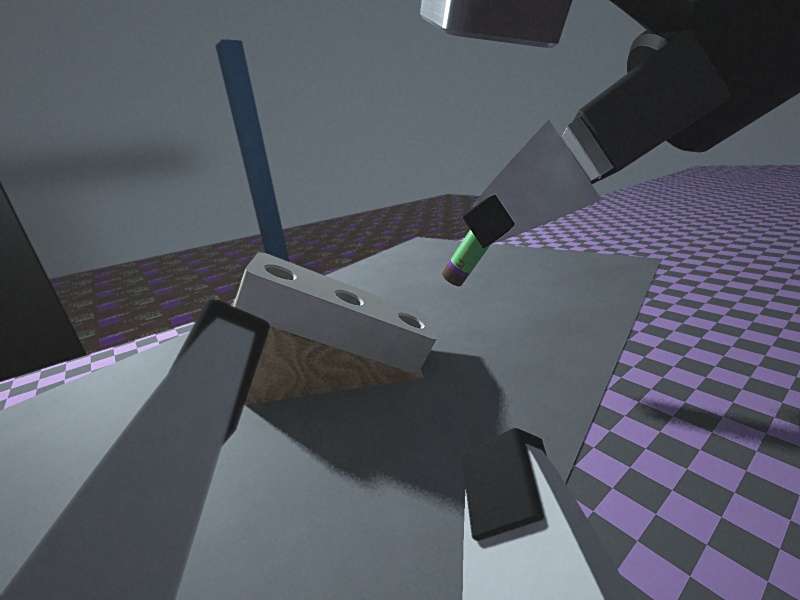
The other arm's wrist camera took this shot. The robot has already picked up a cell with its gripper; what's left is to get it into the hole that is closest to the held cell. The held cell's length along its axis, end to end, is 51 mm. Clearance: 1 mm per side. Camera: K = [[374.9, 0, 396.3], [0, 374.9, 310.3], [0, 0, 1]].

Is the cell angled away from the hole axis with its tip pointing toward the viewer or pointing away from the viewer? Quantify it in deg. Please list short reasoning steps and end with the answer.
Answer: If it were straight, the cell would be seen about 80° from end-on
It's seen about 68° from end-on
Its tail end leans 80 - 68 = 12° toward the viewer, so its tip points away from the viewer
Answer: 12° away
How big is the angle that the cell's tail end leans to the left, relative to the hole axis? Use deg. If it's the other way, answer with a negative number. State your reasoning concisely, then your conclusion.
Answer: Tip at [451, 279]
20 mm back along its center line: [470, 252]
If it were straight, that would be at [467, 249]
The difference has a component of 3.7 px to the right
At about 1.72 px/mm, that's 3.7 / 1.72 = 2.2 mm
Its tail end leans asin(2.2 / 20) = 6° that way, so its tip points to the left
Answer: -6
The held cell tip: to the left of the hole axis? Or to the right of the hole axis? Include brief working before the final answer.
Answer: Tip at [451, 279], hole at [411, 320]
Gap along the axis ≈ 35.4 mm
Pushed straight in, it lands at [425, 328]
Its miss has a component of 16.7 px to the right
Scale that way ≈ 1.57 px/mm
Offset = 16.7 / 1.57 = 10.6 mm
Answer: Right
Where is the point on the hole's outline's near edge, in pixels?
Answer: [409, 323]
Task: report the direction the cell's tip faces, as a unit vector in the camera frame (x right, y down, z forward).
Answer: [-0.46, 0.73, 0.51]
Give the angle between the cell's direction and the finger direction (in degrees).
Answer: 23
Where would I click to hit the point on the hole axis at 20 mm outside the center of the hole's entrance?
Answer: [424, 293]
